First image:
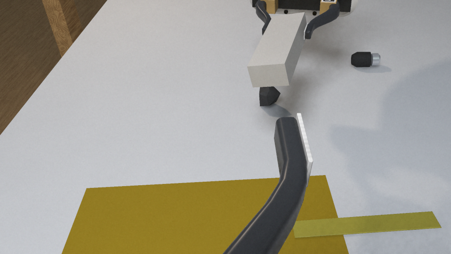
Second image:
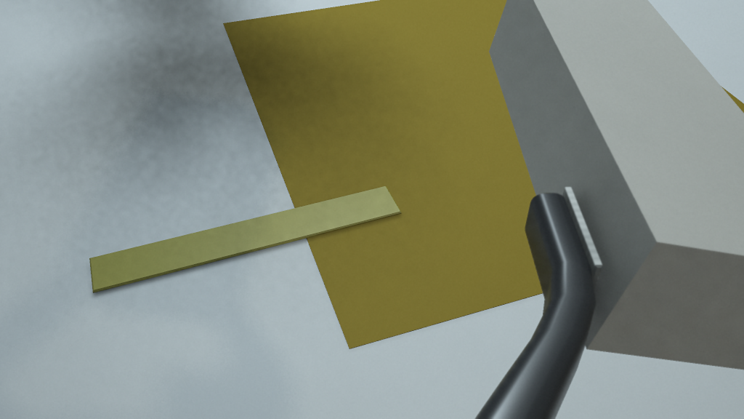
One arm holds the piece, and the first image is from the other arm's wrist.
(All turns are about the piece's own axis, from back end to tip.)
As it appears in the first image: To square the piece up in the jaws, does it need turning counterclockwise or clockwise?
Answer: Clockwise

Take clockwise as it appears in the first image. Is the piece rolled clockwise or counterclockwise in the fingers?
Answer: Counterclockwise

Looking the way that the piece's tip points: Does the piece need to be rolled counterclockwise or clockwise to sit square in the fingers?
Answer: Counterclockwise

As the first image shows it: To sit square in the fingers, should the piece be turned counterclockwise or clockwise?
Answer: Clockwise

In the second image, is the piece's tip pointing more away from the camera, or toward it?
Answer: Away
